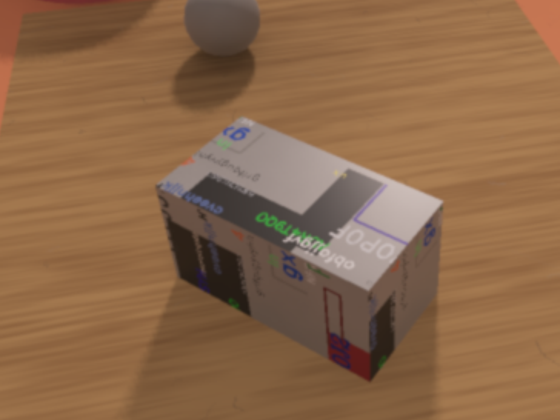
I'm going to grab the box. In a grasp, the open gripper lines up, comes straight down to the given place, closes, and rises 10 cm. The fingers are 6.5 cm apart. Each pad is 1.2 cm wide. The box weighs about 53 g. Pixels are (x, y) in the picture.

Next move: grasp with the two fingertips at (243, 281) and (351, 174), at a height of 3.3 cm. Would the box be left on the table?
No
